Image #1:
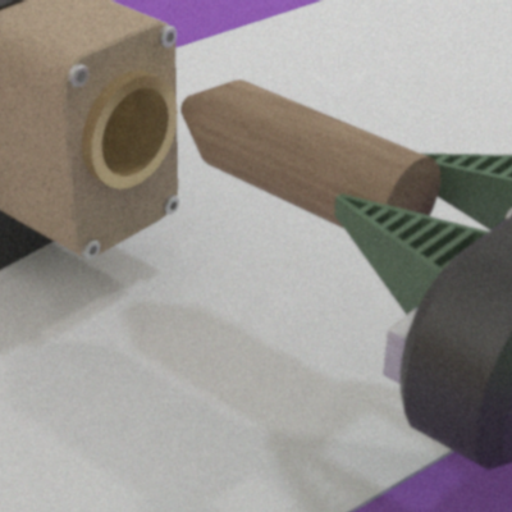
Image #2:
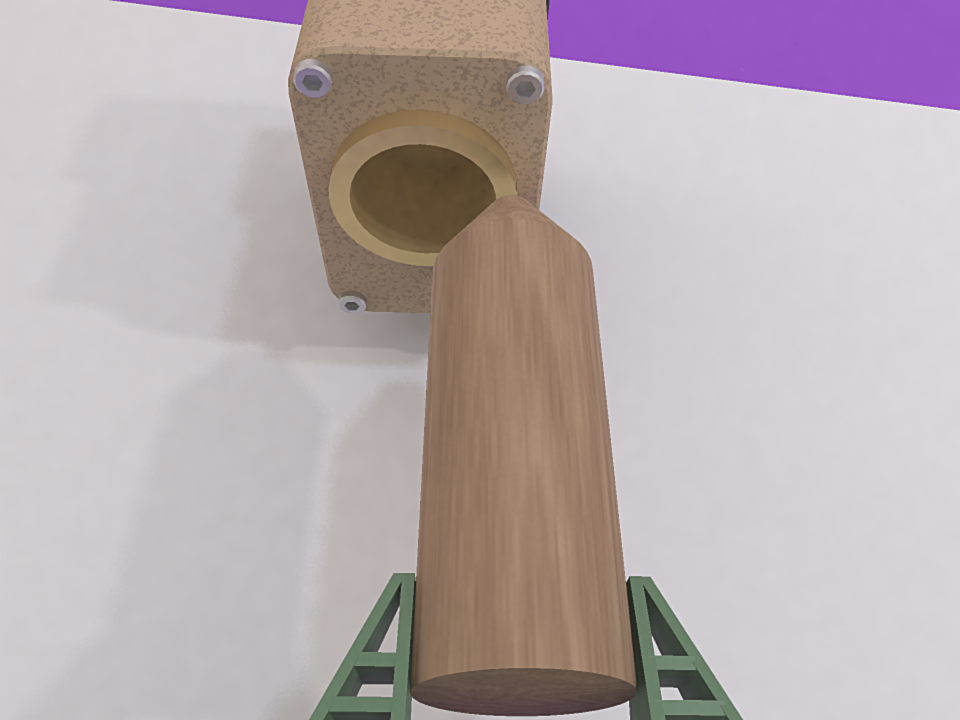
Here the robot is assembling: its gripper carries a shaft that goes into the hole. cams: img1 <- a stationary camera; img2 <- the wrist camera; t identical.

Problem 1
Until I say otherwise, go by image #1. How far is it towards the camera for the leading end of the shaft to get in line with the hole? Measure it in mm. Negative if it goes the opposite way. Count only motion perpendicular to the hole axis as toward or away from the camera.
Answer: 10.5
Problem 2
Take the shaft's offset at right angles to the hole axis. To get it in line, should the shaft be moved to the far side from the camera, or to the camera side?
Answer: To the camera side, 10.5 mm.
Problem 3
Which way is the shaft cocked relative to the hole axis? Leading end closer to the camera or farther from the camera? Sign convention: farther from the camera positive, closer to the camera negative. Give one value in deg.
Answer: 0
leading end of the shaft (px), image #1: (188, 106)
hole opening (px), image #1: (136, 132)
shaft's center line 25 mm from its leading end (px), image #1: (246, 131)
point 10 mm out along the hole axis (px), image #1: (158, 143)
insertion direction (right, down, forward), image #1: [-0.74, -0.41, 0.54]
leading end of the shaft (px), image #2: (510, 209)
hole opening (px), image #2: (423, 203)
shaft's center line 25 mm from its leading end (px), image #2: (513, 310)
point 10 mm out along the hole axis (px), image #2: (420, 238)
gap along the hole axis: 6.7 mm
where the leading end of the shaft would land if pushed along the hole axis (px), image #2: (510, 185)
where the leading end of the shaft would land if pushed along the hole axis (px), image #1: (173, 99)
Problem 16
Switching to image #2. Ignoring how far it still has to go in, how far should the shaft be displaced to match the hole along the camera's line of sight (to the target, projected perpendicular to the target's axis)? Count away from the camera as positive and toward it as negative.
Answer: +5.5 mm
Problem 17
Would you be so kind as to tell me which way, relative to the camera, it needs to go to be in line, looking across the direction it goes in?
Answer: Away from the camera
